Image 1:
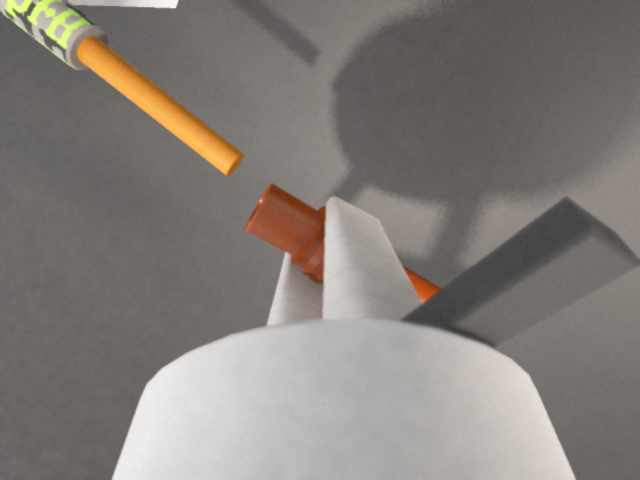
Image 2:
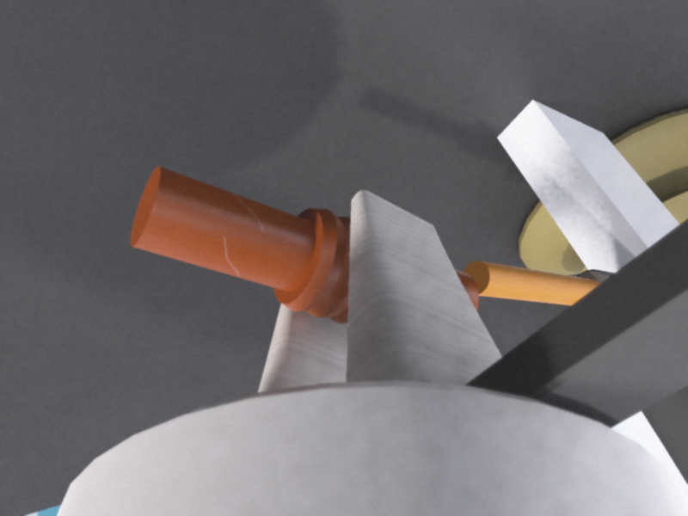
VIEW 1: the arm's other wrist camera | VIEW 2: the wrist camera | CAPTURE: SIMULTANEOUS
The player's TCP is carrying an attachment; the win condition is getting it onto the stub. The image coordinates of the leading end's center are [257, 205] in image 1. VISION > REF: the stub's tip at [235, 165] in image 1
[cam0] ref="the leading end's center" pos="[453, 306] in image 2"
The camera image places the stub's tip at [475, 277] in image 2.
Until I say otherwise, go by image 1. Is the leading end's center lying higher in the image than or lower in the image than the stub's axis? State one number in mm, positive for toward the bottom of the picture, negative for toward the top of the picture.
4.7
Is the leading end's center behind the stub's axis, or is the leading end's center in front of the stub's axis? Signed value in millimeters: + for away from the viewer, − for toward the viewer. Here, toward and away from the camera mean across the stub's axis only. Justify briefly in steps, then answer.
Image 1: leading end at [257, 205], stub at [235, 165]
Image 2: leading end at [453, 306], stub at [475, 277]
Let g be the gap along the axis, d the offset away from image 1's camera, and s the offset downward in image 1
s ≈ 4.7 mm
In image 1 it looks 10.3 mm out along the axis: 0.98 g + 0.22 d - 0.01 s = 10.3
In image 2 it looks 6.0 mm across the axis (down is positive): -0.99 d - 0.13 s = 6.0
Solving: g = 12.1 mm, d = -6.7 mm
Answer: -6.7
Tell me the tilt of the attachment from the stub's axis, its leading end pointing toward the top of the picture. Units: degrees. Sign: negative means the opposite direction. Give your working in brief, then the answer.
Leading end at [257, 205]
50 mm back along its center line: [412, 295]
If it were straight, that would be at [410, 325]
The difference has a component of 25.2 px toward the top of the picture
At about 3.66 px/mm, that's 25.2 / 3.66 = 6.9 mm
Its tail end leans asin(6.9 / 50) = 8° that way, so its leading end points toward the bottom of the picture
Answer: -8
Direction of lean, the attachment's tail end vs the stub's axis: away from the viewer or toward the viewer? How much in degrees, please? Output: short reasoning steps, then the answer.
If it were straight, the attachment would be seen about 84° from end-on
It's seen about 94° from end-on
Its tail end leans 94 - 84 = 10° away from the viewer, so its leading end points toward the viewer
Answer: away, 10 degrees
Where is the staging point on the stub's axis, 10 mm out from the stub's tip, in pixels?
[265, 188]
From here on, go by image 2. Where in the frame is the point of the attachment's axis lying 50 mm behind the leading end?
[203, 225]
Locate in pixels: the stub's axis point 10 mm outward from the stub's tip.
[443, 273]
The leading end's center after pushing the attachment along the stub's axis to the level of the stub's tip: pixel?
[493, 310]
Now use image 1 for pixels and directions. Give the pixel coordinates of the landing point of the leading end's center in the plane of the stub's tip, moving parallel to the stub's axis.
[219, 175]
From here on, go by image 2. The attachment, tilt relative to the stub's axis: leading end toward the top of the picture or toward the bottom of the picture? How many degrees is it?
down, 10 degrees
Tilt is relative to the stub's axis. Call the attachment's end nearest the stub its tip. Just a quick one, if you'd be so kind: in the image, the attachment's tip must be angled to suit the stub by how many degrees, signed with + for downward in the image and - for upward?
-10°
